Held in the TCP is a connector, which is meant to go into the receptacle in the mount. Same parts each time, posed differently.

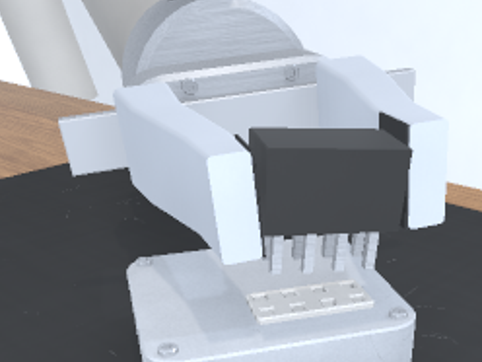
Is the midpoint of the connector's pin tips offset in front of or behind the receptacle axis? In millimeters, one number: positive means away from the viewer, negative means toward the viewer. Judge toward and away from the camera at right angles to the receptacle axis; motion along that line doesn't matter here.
0.7

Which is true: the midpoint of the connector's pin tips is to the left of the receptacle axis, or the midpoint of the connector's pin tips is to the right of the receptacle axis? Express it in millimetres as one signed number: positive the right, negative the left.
2.0

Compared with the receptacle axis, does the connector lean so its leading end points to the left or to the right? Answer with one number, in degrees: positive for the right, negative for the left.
-5

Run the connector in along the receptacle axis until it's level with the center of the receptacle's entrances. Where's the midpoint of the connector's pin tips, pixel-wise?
(316, 296)

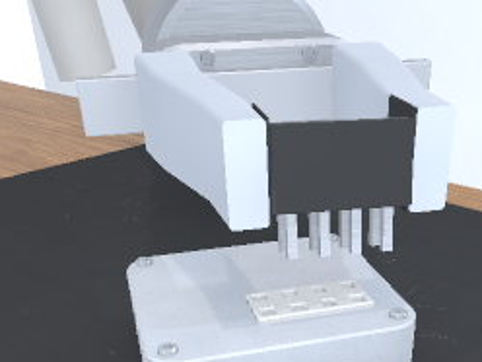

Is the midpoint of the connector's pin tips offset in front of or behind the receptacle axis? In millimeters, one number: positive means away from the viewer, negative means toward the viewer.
2.6

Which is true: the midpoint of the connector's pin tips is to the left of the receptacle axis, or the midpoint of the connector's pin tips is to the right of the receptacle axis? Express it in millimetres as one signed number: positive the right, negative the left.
6.3

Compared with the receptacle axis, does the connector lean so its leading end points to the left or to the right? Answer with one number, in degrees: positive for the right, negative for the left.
2

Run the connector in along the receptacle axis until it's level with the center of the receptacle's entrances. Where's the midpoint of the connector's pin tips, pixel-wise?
(333, 293)

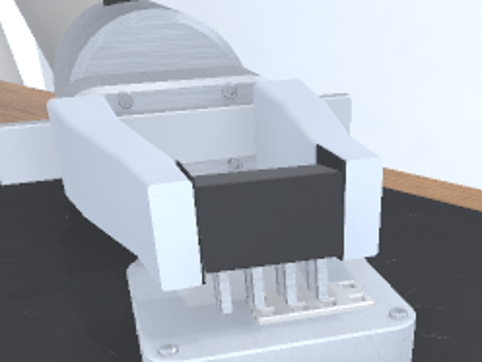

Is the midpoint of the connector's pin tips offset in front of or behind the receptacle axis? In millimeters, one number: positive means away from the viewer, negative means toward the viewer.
-4.6

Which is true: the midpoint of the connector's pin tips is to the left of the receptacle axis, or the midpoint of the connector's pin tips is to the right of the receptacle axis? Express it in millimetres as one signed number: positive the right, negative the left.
-9.6

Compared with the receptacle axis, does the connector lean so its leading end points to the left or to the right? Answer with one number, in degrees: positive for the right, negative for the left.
3

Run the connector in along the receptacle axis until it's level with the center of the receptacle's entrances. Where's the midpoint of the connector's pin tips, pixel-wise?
(271, 306)

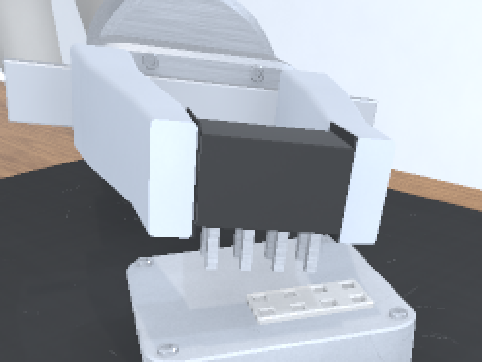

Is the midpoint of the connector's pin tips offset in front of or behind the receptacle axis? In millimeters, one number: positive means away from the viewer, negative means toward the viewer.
-3.2

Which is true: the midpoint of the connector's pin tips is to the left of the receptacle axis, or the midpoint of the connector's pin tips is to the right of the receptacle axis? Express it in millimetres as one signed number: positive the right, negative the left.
-12.7

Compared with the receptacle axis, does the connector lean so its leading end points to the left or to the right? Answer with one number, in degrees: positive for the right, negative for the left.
-9

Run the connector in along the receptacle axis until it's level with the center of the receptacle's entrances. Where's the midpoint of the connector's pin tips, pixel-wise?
(259, 304)
